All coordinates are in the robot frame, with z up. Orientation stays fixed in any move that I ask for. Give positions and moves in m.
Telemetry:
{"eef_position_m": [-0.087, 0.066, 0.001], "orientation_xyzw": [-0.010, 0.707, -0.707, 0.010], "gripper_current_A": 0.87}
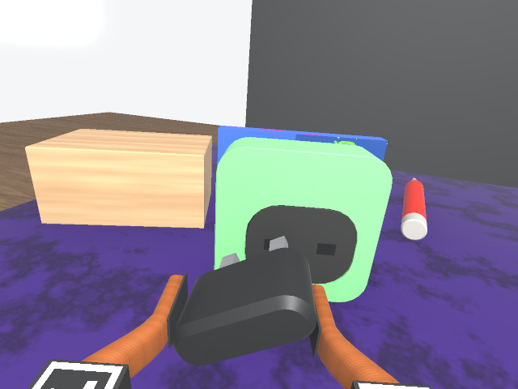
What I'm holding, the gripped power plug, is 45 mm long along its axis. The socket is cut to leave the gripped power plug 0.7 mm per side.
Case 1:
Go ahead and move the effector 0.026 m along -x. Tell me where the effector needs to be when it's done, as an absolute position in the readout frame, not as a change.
[-0.113, 0.066, 0.001]
